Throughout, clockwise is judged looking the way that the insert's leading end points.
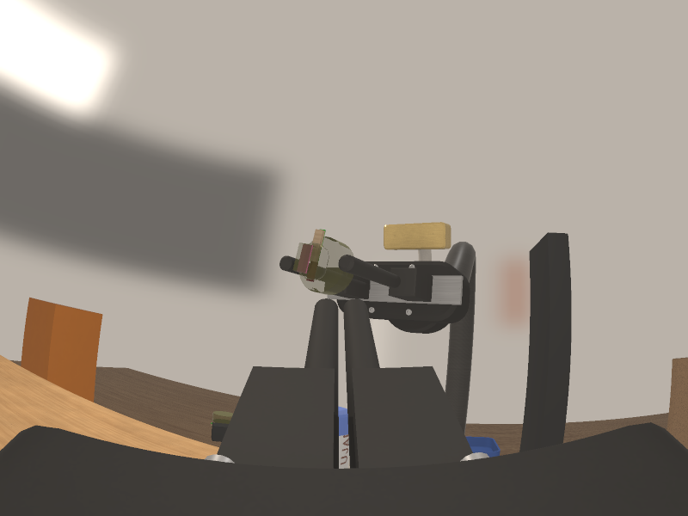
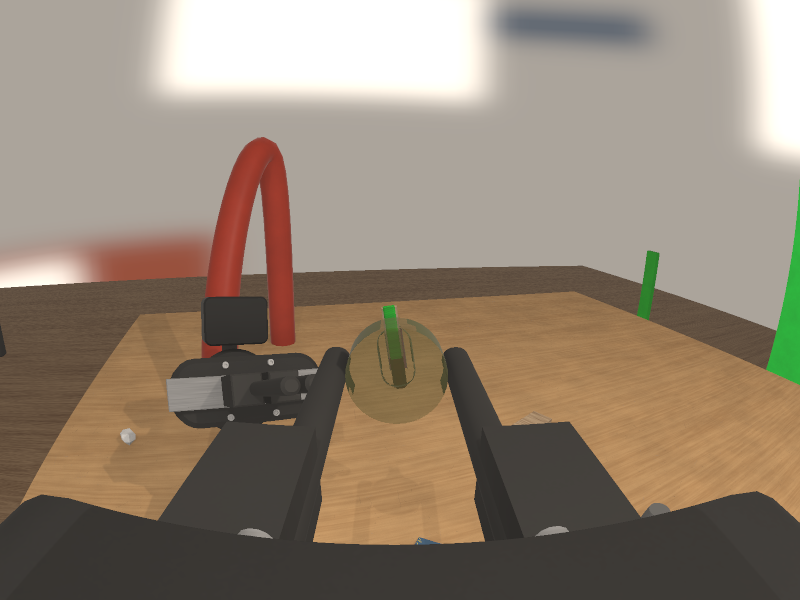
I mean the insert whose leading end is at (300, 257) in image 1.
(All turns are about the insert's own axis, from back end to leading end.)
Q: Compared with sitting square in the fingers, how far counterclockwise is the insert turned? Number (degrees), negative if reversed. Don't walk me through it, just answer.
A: +8
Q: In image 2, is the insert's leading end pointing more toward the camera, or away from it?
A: Away
